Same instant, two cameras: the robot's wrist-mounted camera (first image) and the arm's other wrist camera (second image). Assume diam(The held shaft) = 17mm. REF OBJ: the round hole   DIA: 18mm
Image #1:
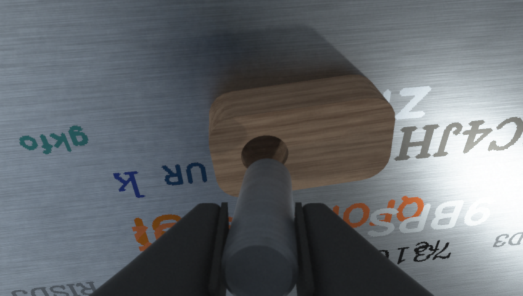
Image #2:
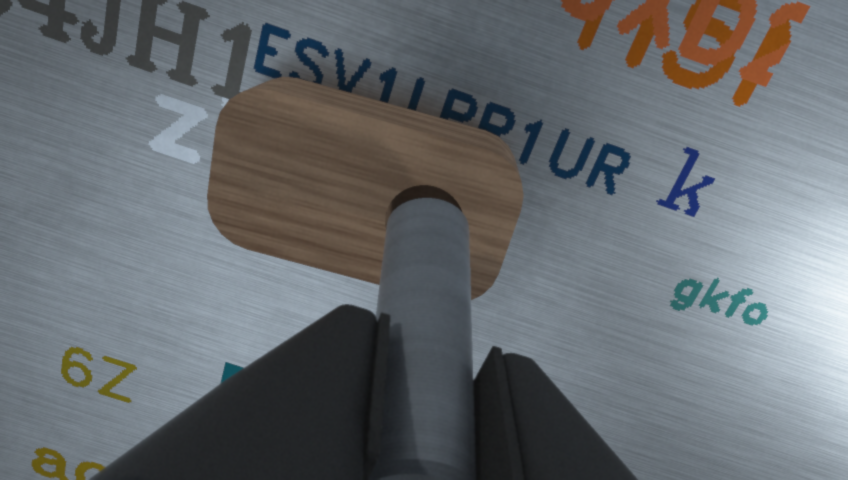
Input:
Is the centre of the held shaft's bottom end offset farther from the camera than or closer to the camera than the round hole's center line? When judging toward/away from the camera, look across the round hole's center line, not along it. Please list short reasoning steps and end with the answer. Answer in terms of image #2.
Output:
Image #2: tip at (428, 225), round hole at (424, 223)
Image #1: tip at (267, 179), round hole at (264, 155)
Let g be the gap along the axis, d the offset away from image #2's camera, and s the offset to the right in image #2
s ≈ 0.8 mm
In image #2 it looks 0.3 mm out along the axis: 0.36 g + 0.93 d - 0.01 s = 0.3
In image #1 it looks 8.9 mm out along the axis: 0.6 g - 0.8 d + 0.02 s = 8.9
Solving: g = 10.1 mm, d = -3.6 mm
Answer: Closer
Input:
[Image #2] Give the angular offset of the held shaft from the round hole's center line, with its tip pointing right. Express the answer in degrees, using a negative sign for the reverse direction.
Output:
-5
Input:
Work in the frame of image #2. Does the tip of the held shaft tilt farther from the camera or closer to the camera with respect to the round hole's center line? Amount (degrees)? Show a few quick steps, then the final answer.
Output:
If it were straight, the held shaft would be seen about 21° from end-on
It's seen about 42° from end-on
Its tail end leans 42 - 21 = 21° farther from the camera, so its tip points closer to the camera
Answer: 21° closer
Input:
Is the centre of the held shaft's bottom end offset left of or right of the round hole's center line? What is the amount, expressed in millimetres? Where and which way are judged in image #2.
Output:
0.8 mm right
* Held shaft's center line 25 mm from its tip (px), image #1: (264, 210)
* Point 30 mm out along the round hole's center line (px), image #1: (276, 212)
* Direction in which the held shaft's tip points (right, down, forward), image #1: [0.05, -0.27, 0.96]
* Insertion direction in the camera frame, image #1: [-0.11, -0.57, 0.81]
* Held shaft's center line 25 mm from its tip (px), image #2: (423, 319)
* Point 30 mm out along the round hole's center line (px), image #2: (412, 282)
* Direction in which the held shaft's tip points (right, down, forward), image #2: [0.04, -0.69, 0.72]
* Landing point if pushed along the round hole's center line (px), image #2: (430, 209)
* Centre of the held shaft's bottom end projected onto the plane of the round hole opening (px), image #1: (264, 162)
